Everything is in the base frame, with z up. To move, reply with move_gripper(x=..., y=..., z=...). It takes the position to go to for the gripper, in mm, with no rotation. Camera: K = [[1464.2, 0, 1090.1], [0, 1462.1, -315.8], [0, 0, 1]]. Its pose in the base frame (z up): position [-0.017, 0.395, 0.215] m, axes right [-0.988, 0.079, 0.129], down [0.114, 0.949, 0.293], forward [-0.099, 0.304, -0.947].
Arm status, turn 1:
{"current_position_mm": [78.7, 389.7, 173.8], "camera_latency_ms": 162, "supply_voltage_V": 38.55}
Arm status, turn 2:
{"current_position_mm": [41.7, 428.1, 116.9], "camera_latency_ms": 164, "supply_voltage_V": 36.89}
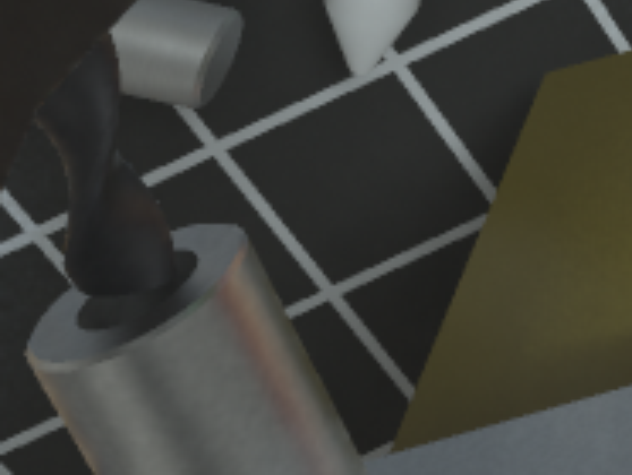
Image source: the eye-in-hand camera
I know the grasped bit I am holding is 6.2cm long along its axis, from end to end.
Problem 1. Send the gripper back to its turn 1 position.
move_gripper(x=78.7, y=389.7, z=173.8)
